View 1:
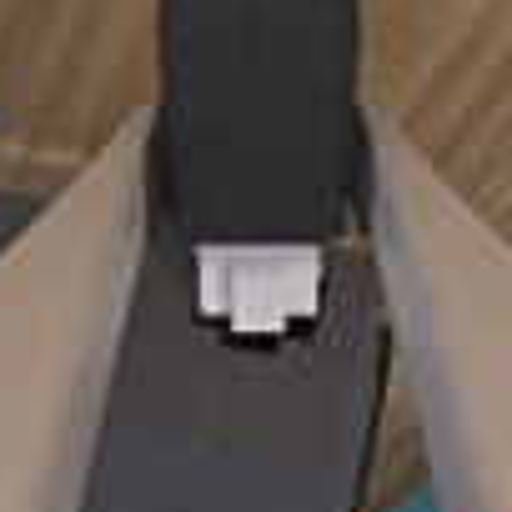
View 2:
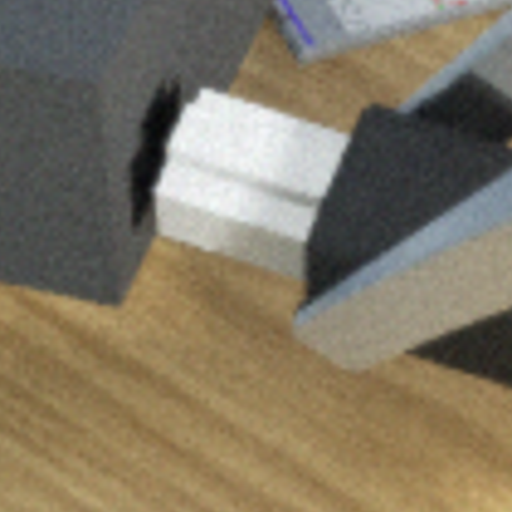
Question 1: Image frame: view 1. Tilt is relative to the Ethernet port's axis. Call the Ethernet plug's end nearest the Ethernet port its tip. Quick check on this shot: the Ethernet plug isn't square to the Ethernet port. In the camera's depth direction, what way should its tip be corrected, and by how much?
Away from the camera, 5°
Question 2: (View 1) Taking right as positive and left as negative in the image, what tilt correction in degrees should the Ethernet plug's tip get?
4°
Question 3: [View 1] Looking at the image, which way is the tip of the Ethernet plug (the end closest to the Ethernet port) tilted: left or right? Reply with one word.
left
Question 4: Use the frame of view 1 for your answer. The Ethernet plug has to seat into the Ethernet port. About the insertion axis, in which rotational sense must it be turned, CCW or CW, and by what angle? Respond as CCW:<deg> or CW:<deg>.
CW:13
